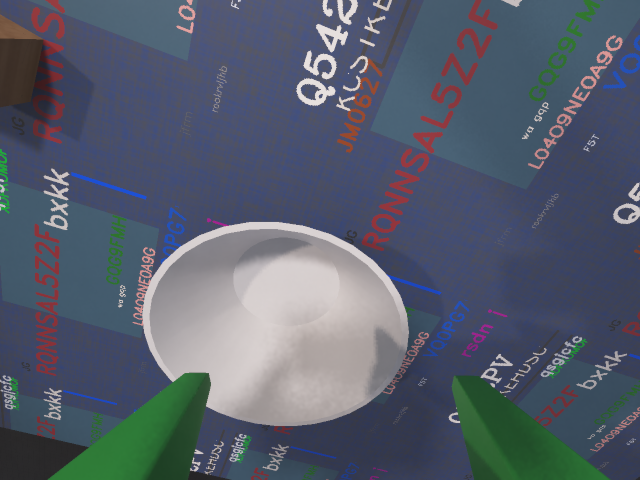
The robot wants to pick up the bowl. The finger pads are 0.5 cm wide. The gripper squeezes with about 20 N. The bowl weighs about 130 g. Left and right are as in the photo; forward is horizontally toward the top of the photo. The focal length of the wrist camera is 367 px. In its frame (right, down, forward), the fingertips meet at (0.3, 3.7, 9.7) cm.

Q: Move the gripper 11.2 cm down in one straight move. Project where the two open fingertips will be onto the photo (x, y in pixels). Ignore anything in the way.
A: (270, 211) and (391, 211)

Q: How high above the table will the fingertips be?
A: 2.0 cm

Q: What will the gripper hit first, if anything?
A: The bowl

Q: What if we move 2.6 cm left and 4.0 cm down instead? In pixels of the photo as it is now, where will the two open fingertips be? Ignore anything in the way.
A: (172, 289) and (348, 289)

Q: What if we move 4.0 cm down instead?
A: (242, 289) and (419, 290)

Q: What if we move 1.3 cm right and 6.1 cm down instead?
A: (285, 260) and (441, 260)

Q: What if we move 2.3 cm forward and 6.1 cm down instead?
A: (248, 208) and (416, 207)

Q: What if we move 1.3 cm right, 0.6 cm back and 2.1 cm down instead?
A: (270, 339) and (470, 340)

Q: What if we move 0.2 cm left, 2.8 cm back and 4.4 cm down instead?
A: (246, 339) and (404, 340)

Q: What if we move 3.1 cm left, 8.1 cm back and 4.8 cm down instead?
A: (198, 414) and (329, 416)
